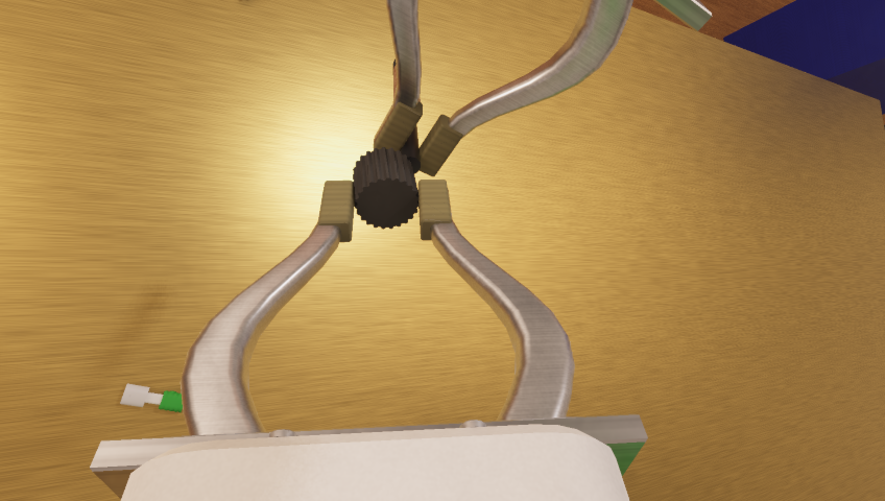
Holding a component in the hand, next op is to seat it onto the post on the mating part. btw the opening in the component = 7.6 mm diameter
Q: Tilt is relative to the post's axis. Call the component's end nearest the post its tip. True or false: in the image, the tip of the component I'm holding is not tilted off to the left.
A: False
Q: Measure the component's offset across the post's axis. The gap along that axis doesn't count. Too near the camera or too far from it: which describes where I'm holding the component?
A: Too far from it.
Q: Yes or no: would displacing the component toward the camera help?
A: Yes
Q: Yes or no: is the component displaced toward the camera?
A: No
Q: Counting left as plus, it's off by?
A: 10 mm
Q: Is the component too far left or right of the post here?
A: left
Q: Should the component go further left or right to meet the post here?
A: right
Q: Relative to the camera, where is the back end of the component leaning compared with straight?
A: Away from the camera
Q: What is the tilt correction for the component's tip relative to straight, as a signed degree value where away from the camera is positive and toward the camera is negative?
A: +6°
